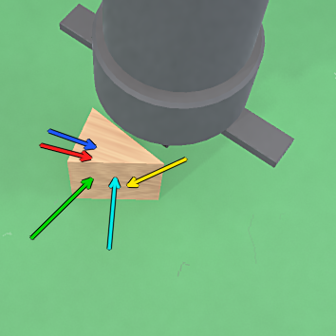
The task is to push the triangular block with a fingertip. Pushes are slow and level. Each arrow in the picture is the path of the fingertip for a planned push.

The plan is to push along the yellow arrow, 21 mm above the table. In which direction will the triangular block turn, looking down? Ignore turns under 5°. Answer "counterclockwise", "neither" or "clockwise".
clockwise
